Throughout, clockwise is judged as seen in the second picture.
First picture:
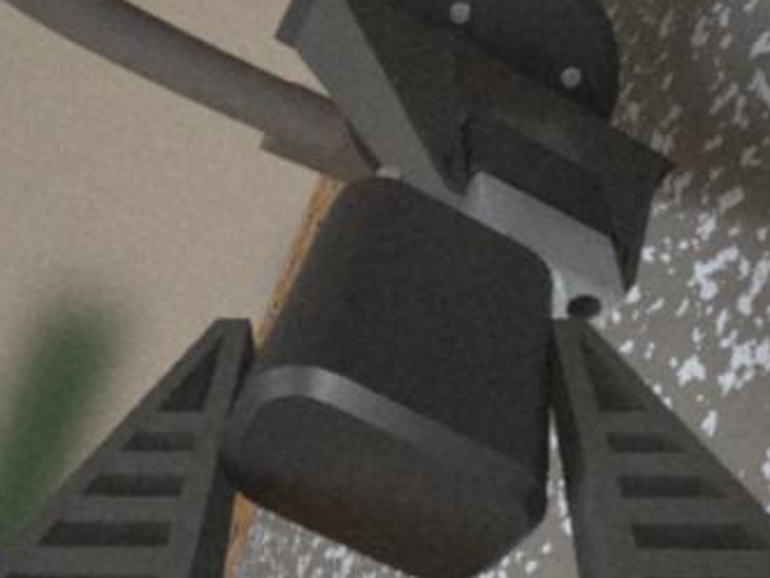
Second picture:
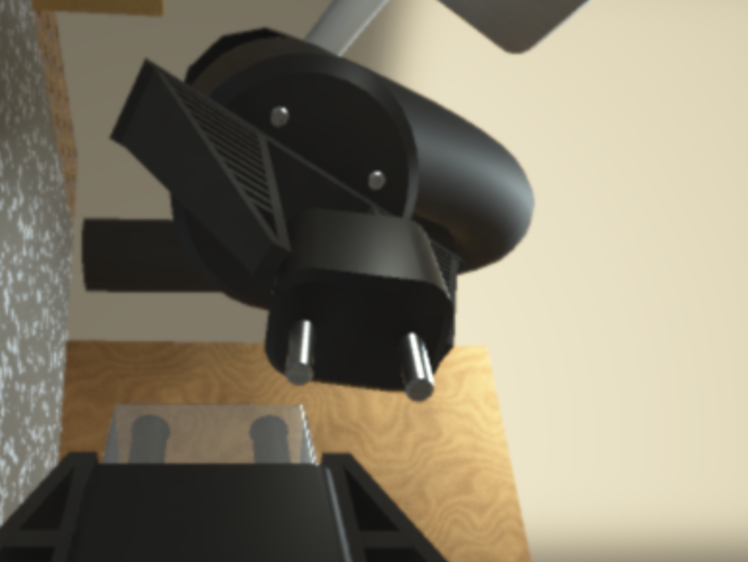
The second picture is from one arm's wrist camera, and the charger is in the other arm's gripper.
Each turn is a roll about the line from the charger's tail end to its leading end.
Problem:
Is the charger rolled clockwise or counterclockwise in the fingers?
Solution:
counterclockwise
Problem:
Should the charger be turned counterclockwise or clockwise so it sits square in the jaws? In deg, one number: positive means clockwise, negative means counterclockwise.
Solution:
26.6
